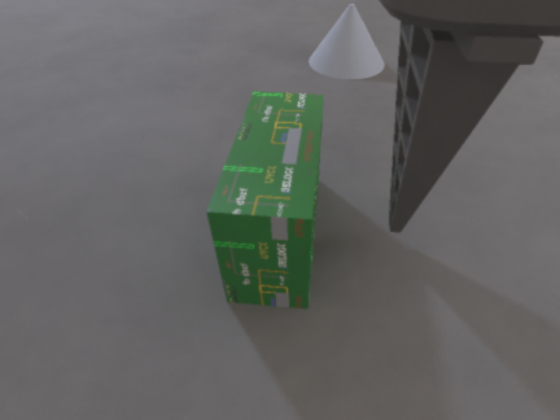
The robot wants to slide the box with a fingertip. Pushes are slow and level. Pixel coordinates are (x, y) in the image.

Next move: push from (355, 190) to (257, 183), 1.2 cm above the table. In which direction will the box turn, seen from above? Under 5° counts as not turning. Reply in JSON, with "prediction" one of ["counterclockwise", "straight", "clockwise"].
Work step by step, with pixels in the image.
In the image, it goes mostly left.
The center of mass is at (278, 191). Projected to the push's height, it's at (279, 216).
The push's line passes above the center of mass.
Pushing left, above the center of mass, turns it counterclockwise.
Answer: {"prediction": "counterclockwise"}
